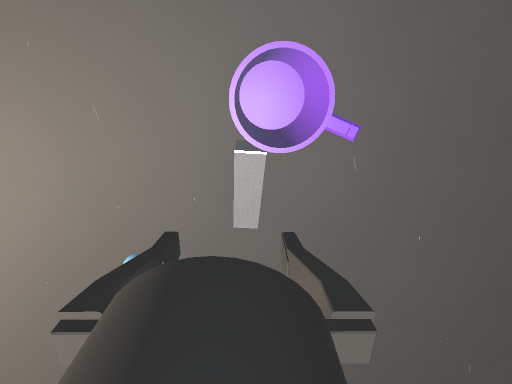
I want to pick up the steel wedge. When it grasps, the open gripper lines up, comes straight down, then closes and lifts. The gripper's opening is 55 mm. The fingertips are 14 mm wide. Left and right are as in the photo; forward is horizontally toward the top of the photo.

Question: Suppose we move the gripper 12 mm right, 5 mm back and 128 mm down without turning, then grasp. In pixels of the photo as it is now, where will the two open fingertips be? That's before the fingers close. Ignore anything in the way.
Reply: (223, 178) and (279, 179)

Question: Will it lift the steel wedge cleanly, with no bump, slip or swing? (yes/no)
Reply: yes
